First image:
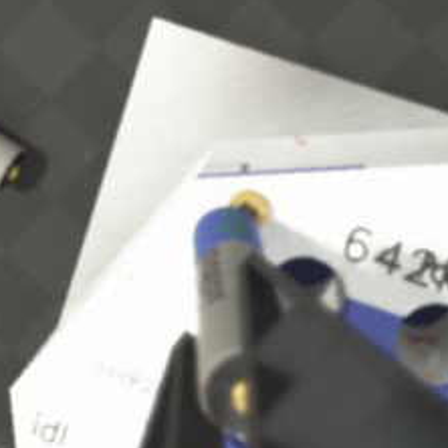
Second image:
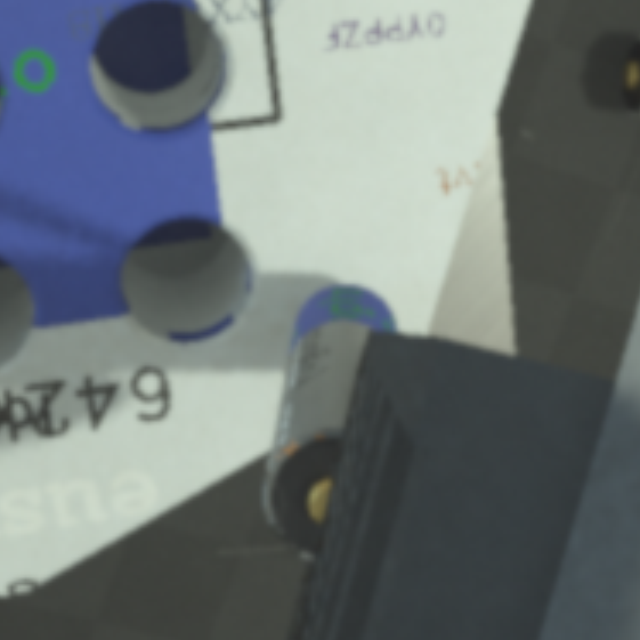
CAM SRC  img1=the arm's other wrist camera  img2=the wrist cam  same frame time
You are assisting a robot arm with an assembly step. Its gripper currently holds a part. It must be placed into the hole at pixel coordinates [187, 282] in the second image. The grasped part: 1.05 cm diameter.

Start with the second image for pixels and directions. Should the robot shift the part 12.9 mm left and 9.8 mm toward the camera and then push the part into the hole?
No. Tilt the part's back end 8.9° right and 5.8° away from the camera, pivoting on its tip. Then make that move, and guide it straight in.
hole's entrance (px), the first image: (304, 298)
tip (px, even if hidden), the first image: (225, 236)
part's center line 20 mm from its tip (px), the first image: (234, 293)
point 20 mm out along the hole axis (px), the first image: (303, 347)
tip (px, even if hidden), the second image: (345, 333)
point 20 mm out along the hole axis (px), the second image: (202, 345)
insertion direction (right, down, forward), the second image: [-0.18, -0.20, 0.96]
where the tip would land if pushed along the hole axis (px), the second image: (339, 321)
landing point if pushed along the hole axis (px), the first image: (227, 229)
